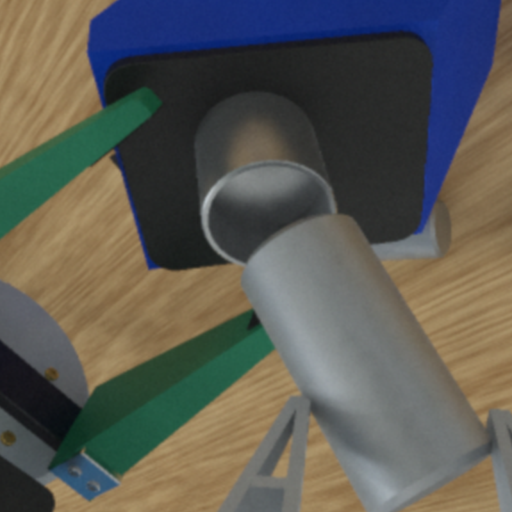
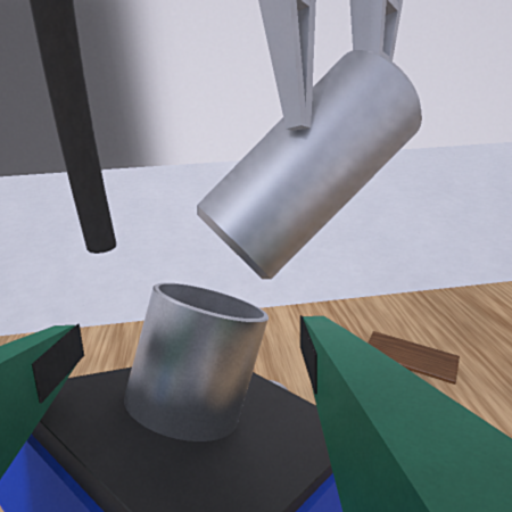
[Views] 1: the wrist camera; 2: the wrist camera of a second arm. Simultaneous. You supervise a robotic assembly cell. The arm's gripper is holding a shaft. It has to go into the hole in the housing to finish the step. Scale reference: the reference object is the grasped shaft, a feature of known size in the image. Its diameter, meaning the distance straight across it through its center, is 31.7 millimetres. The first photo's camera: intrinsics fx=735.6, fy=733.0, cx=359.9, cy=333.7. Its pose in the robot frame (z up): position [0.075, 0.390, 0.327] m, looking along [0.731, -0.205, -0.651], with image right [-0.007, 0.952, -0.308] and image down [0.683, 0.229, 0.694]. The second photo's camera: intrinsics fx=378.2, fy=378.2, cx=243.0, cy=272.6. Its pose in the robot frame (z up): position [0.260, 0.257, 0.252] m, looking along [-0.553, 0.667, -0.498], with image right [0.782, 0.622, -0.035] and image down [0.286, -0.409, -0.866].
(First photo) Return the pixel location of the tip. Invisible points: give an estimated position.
[296, 249]
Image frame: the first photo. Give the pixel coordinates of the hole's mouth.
[270, 219]
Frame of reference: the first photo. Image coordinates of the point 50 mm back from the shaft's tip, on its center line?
[400, 426]
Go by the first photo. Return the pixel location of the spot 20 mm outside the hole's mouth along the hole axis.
[280, 269]
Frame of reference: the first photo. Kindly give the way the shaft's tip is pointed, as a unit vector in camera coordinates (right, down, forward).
[-0.49, -0.83, 0.28]
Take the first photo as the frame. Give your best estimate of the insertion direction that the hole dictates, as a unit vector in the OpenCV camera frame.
[-0.20, -0.71, 0.67]
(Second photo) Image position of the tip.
[229, 247]
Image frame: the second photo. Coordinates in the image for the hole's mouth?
[212, 299]
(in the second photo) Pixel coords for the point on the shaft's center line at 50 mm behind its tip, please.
[346, 129]
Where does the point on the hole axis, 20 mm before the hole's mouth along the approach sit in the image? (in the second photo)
[230, 234]
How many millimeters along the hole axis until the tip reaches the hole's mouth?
16.1 mm
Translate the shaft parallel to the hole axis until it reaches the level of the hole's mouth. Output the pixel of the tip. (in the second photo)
[215, 297]
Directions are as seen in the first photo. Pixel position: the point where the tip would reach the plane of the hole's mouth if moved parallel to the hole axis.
[287, 210]
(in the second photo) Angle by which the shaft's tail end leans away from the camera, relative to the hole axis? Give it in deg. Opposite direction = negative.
+3
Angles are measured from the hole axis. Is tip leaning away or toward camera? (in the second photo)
toward
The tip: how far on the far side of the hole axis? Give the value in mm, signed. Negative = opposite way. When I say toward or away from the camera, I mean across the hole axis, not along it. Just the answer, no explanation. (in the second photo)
+4.9
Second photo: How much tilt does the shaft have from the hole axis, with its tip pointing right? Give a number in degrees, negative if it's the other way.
-29
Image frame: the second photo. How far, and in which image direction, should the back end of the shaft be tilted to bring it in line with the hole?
29° to the left
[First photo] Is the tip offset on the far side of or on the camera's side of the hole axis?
Camera's side
